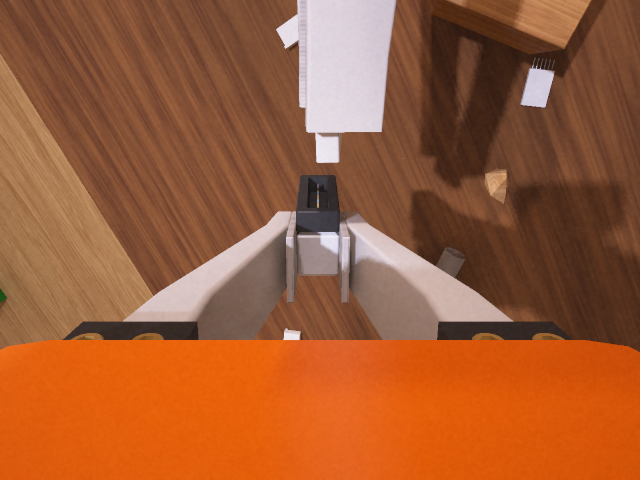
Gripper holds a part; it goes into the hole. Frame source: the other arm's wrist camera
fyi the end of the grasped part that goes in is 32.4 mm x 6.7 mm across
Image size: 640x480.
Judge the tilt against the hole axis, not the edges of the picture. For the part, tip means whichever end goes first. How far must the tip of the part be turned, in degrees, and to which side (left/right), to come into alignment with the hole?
2 degrees, left
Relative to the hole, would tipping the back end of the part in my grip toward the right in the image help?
Yes
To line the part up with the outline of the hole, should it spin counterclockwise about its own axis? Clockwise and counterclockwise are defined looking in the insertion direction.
Yes
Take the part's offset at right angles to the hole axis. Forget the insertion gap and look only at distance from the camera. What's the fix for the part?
Move it away from the camera.
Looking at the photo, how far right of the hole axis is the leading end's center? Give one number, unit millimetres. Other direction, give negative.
4.2
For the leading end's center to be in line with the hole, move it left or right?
Left
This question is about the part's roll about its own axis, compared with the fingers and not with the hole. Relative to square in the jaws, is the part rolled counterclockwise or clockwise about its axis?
Clockwise
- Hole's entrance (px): (317, 191)
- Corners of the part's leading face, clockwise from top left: (323, 138), (342, 138), (339, 163), (316, 163)
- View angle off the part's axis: 76°
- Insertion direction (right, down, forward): [0.00, 0.91, 0.41]
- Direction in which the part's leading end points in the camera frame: [0.03, 0.91, 0.41]
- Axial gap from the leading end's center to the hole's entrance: 16.4 mm
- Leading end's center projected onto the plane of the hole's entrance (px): (329, 198)
